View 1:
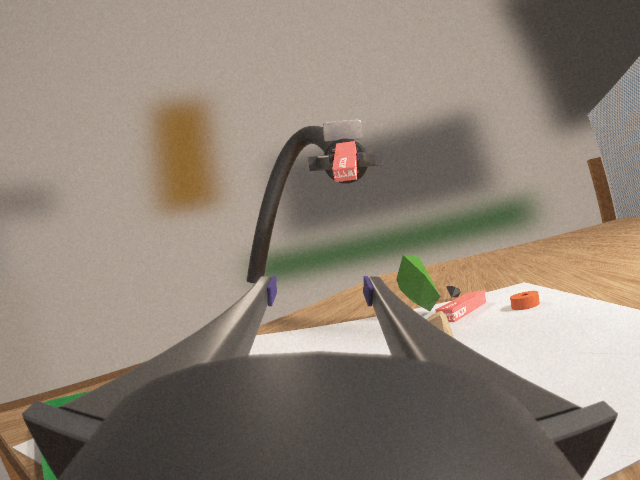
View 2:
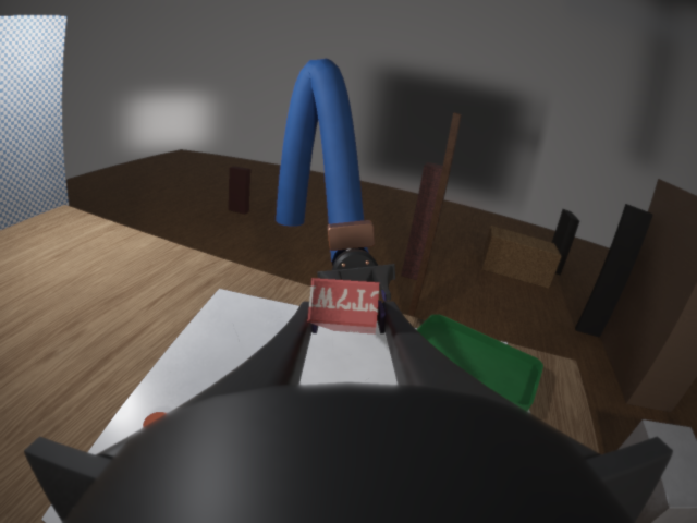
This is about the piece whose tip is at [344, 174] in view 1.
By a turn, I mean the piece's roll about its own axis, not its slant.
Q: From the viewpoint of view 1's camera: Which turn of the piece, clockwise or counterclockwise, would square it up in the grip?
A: Clockwise

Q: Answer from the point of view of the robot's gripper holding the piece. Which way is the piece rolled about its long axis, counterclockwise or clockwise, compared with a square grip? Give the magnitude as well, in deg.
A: Clockwise, 5°
